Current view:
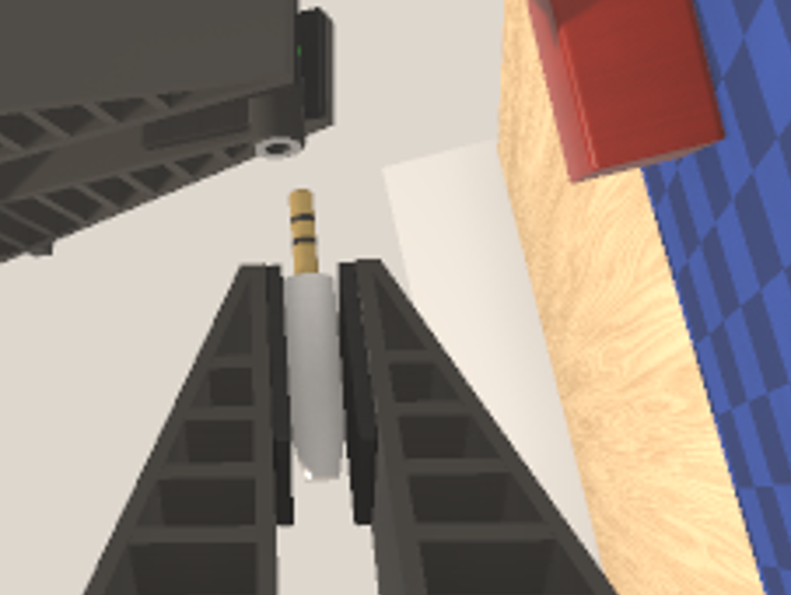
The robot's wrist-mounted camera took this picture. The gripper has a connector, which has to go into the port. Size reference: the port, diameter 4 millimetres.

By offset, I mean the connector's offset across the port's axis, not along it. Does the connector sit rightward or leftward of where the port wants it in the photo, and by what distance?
Rightward, 3.0 mm
